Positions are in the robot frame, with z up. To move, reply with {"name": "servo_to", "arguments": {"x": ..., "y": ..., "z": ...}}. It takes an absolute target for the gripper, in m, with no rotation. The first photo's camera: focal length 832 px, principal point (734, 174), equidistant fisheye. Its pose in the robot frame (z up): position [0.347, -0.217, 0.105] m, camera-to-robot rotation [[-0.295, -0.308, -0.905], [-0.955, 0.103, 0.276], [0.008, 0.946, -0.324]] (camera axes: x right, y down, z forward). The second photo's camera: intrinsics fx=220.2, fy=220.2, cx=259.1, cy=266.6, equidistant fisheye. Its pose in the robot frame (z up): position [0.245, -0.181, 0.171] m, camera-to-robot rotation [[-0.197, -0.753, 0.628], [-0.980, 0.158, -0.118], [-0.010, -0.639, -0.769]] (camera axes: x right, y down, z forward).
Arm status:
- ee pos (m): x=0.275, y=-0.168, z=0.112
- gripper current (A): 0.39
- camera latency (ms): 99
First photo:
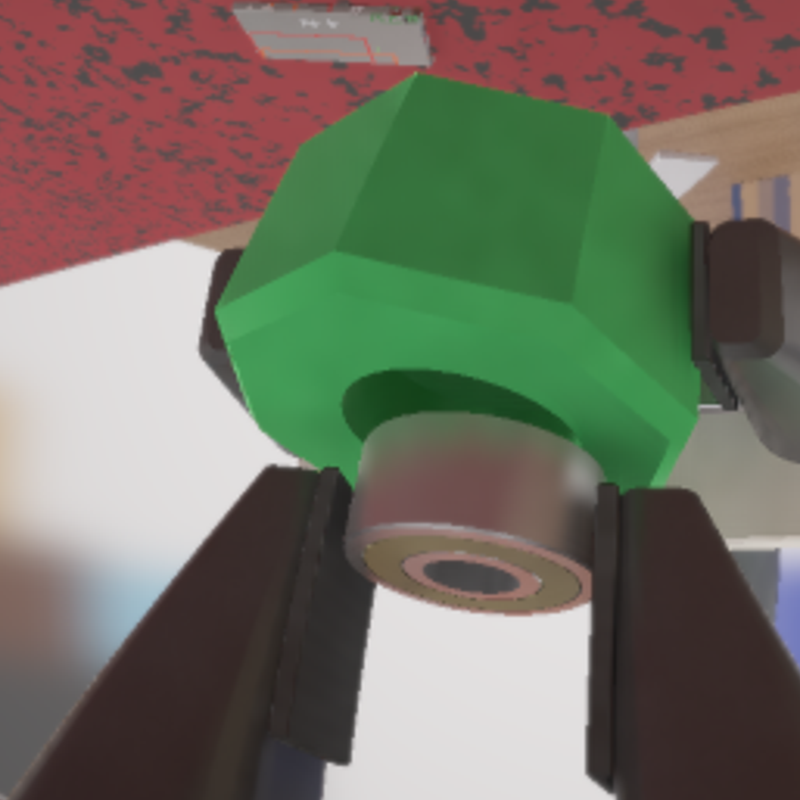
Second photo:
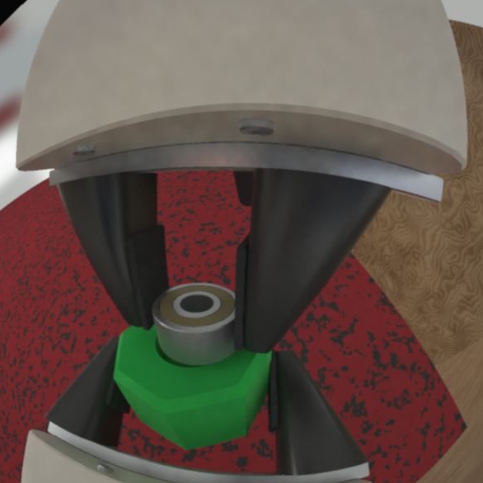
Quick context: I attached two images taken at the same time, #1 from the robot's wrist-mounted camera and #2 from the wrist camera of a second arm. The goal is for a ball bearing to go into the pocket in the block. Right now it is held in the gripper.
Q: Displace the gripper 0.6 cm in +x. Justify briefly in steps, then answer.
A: Now at x=0.275, y=-0.168, z=0.112
Move by x=0.006, y=0.000, z=0.000
x: 0.275 + 0.006 = 0.281
y: -0.168 + 0.000 = -0.168
z: 0.112 + 0.000 = 0.112
Final answer: {"name": "servo_to", "arguments": {"x": 0.281, "y": -0.168, "z": 0.112}}

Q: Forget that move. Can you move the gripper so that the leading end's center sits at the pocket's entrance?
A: {"name": "servo_to", "arguments": {"x": 0.276, "y": -0.165, "z": 0.108}}
